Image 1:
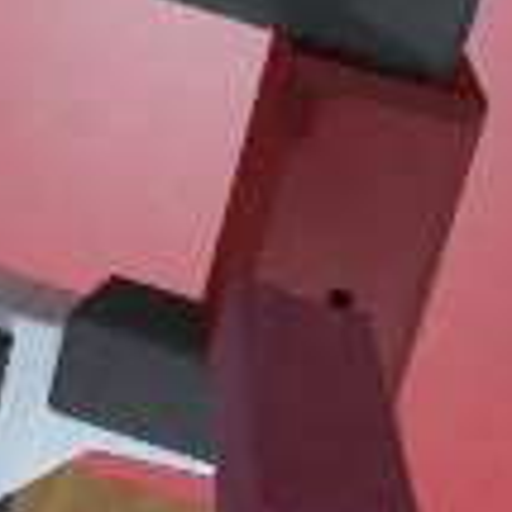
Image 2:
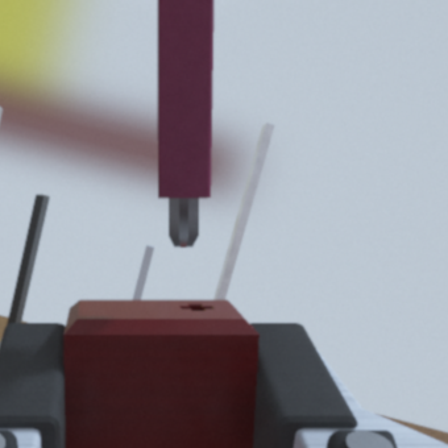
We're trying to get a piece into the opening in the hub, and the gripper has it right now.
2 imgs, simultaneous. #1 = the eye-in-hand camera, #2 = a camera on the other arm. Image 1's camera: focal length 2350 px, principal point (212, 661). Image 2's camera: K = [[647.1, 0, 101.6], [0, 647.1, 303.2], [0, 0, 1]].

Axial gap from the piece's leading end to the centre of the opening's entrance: 9 mm
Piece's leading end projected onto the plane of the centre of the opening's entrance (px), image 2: (181, 315)
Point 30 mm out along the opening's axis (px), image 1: (362, 475)
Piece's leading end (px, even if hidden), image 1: (286, 310)
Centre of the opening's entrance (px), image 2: (196, 307)
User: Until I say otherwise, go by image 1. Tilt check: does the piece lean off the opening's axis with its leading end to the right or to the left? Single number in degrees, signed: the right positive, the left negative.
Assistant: 0
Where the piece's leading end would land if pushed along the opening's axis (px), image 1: (281, 270)
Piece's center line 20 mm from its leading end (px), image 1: (300, 407)
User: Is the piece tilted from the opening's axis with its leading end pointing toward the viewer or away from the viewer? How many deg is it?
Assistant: Away, 1°
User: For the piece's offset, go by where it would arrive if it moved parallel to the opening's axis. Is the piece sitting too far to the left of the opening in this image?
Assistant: Yes
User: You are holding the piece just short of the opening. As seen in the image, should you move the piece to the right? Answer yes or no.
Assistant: Yes
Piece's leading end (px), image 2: (183, 246)
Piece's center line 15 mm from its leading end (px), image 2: (184, 123)
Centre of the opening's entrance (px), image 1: (334, 319)
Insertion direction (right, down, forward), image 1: [-0.01, -0.46, 0.89]
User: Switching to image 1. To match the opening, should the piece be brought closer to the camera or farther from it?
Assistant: Farther
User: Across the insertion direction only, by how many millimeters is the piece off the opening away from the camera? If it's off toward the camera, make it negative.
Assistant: -4 mm
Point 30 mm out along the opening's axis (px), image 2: (204, 76)
